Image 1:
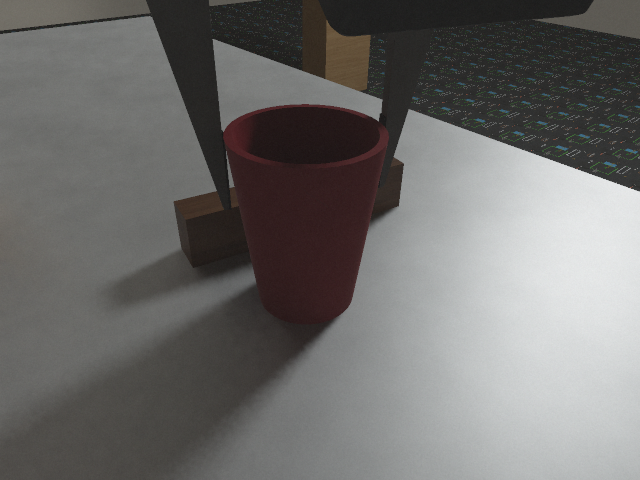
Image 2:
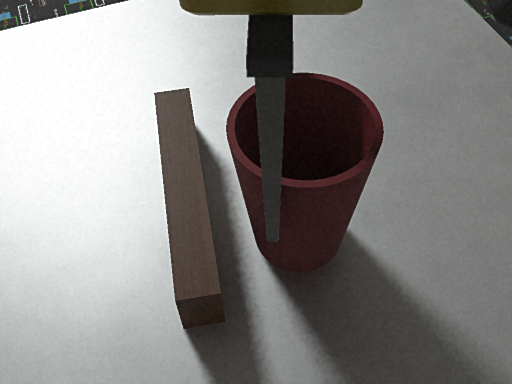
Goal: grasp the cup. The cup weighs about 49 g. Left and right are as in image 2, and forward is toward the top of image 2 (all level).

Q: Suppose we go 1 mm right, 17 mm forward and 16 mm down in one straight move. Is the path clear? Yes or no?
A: No
